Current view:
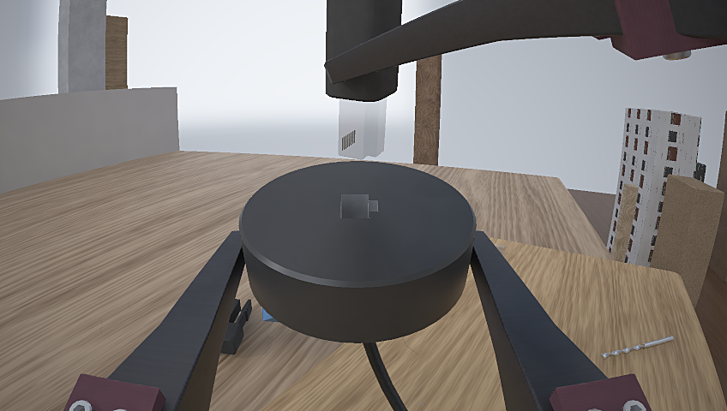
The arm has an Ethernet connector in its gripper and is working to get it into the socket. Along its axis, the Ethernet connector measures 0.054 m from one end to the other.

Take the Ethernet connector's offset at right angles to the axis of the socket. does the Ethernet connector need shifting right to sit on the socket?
no
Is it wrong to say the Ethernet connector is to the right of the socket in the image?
No
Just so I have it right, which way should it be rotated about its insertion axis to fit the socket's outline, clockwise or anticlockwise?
Anticlockwise
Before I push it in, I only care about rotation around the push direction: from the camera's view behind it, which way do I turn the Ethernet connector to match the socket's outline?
Counterclockwise
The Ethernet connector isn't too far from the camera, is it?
Yes, it is.
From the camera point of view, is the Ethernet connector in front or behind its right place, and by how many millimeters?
Behind, 7.4 mm
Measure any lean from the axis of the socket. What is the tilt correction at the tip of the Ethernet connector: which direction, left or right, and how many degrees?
Right, 2°
